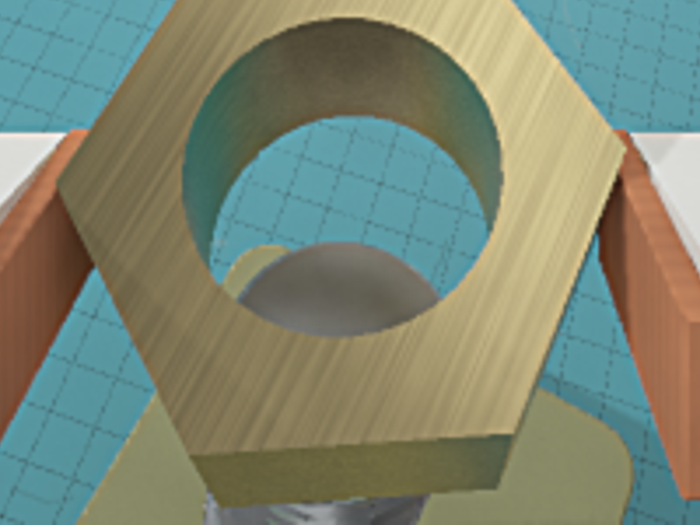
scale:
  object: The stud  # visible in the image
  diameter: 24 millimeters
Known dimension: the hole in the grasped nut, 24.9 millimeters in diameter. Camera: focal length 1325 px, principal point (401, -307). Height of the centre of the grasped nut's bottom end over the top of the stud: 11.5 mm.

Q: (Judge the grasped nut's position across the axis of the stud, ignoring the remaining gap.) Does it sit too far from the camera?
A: Yes.
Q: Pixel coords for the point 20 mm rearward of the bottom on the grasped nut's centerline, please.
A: (343, 166)
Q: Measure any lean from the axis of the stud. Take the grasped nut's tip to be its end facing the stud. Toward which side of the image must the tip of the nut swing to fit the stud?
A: Left
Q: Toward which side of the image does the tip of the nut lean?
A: Right
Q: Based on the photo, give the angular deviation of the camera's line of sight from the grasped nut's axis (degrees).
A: 18 degrees
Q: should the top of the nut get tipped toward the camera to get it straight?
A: no
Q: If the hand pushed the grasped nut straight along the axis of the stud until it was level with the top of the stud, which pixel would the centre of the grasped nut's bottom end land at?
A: (339, 305)
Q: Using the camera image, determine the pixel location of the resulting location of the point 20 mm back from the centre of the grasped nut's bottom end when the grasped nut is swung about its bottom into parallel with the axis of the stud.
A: (374, 137)
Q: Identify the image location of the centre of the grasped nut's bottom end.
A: (350, 251)
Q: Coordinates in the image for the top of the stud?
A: (342, 359)
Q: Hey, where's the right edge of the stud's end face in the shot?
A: (456, 387)
